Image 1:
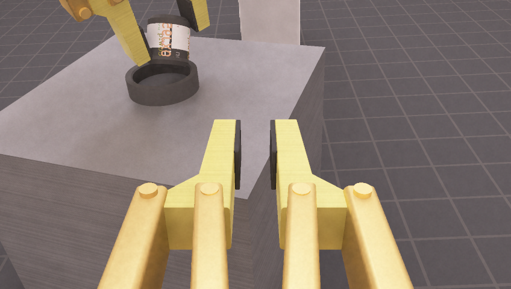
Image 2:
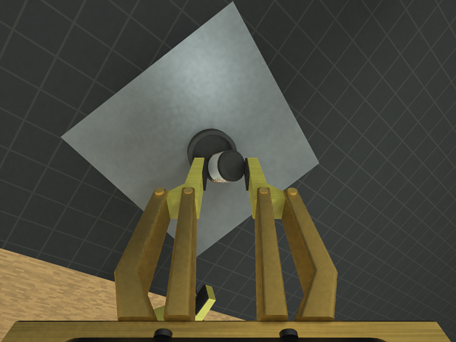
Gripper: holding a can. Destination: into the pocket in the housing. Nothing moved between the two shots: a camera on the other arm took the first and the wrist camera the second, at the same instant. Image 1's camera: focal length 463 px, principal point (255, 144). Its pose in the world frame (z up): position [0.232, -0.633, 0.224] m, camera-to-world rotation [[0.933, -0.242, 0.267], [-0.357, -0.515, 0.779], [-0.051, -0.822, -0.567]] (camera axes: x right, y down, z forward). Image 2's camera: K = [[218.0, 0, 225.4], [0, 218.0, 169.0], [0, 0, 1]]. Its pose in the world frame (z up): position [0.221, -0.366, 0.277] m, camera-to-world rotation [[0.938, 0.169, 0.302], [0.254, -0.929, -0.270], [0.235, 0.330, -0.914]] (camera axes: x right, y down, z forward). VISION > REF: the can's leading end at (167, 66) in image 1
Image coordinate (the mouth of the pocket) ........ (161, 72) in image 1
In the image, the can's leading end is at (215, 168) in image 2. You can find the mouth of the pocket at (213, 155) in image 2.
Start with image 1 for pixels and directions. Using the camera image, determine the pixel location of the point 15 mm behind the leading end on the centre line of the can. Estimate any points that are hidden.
(168, 36)
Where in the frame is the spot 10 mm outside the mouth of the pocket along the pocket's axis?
(158, 54)
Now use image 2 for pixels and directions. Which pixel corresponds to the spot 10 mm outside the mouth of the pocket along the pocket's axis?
(215, 159)
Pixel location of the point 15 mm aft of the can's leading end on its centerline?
(226, 166)
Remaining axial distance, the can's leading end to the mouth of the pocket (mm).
6.4 mm
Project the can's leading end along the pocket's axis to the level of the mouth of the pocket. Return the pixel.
(213, 166)
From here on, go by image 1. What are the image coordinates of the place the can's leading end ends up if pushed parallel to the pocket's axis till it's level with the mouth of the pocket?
(169, 77)
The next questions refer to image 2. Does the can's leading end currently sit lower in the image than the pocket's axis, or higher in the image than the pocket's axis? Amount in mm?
8.6 mm lower
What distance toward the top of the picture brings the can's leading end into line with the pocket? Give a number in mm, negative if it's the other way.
+8.6
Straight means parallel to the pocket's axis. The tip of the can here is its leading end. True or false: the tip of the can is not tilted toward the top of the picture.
True
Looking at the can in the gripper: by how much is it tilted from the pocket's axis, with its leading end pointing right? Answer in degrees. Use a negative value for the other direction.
-23
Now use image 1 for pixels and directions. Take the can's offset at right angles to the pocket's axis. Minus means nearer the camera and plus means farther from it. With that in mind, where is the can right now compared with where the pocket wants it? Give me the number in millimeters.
-7.9 mm
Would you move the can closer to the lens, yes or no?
No
